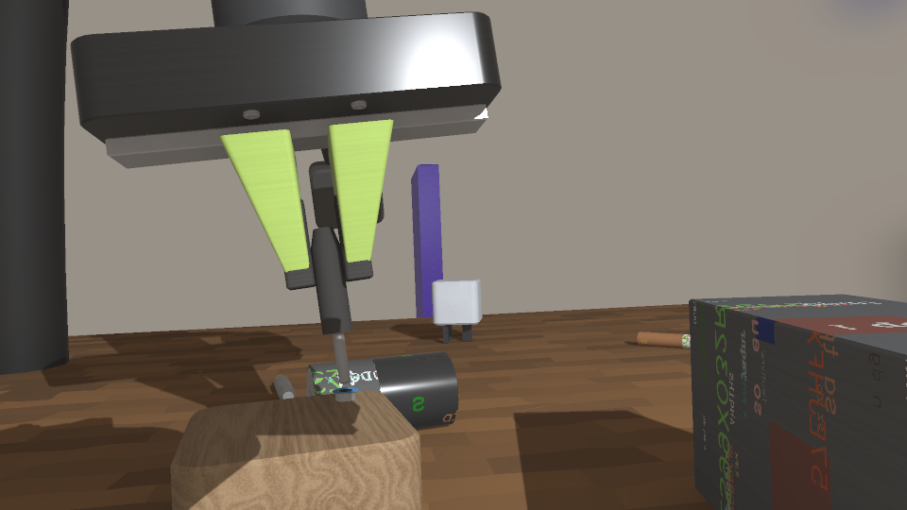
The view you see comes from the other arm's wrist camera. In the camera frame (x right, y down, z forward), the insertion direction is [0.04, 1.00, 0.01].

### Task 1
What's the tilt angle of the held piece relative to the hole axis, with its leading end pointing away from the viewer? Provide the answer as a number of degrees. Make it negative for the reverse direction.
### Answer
-5
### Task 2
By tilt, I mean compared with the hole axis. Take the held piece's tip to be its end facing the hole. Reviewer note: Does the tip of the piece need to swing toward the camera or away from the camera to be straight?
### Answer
The tip needs to swing 5° away from the camera.
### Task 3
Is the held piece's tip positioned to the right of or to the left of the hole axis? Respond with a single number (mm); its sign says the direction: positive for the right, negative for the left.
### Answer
0.0
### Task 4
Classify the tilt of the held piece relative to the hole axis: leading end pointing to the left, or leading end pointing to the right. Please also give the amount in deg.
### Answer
right, 6°
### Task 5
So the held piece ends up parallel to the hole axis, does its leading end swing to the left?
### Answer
yes
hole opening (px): (345, 390)
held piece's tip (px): (345, 383)
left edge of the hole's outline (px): (338, 391)
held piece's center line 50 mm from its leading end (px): (324, 242)
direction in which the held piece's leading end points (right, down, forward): [0.15, 0.99, -0.06]
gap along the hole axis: 2.6 mm
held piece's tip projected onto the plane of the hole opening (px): (345, 390)
